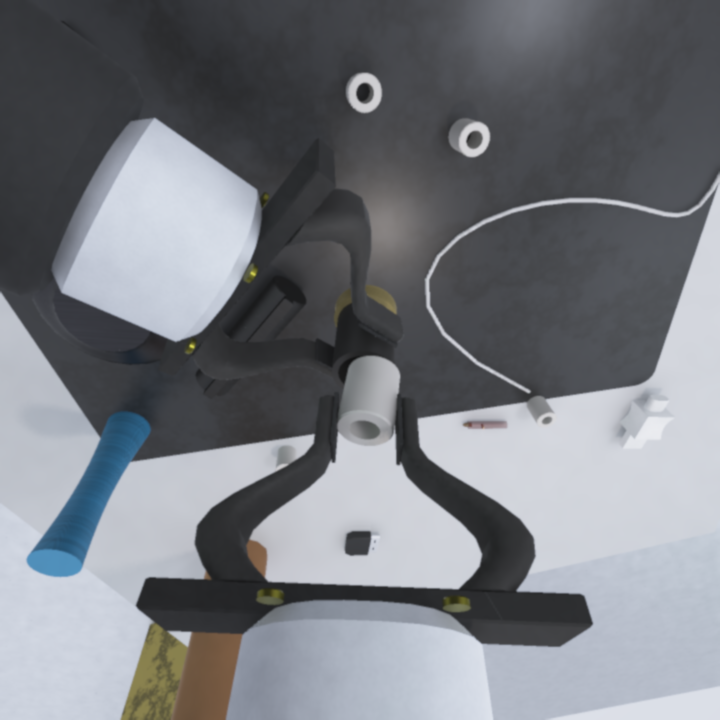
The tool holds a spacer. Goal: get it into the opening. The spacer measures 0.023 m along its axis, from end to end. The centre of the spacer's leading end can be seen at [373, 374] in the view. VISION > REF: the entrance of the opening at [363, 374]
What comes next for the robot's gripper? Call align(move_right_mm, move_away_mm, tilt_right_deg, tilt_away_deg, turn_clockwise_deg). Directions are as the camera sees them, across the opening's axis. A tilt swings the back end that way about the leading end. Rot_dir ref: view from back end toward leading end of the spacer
align(-3.6, 4.5, 6, 0, 0)
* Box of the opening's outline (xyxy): [338, 355, 388, 390]
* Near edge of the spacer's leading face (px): [374, 356]
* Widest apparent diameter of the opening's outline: 50 px
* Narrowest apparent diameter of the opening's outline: 35 px
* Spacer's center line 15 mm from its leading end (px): [368, 409]
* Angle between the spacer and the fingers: 6°
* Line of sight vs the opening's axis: 46°
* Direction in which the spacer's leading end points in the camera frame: [0.14, -0.70, 0.70]
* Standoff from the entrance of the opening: 4 mm
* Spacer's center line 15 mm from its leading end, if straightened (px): [373, 409]
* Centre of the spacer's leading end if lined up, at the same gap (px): [363, 383]
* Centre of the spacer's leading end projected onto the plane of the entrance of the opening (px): [373, 365]
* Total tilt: 6°
